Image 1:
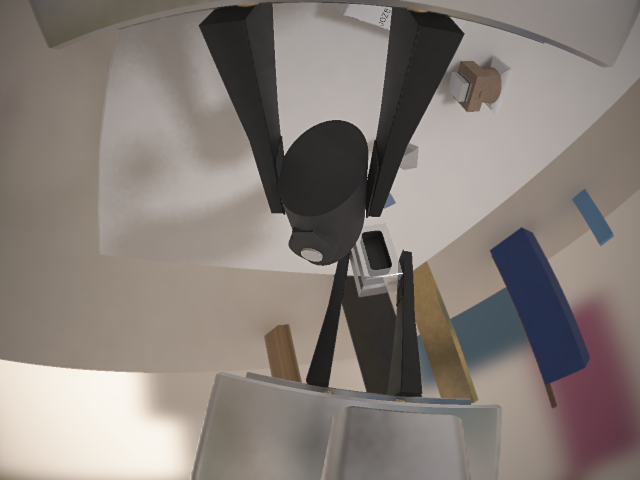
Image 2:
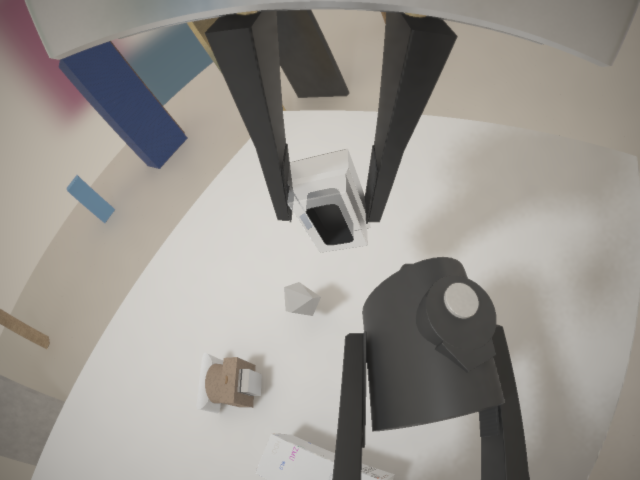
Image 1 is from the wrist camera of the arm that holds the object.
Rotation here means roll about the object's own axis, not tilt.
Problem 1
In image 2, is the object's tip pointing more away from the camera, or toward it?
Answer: away
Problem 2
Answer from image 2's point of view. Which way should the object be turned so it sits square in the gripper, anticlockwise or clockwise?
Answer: anticlockwise
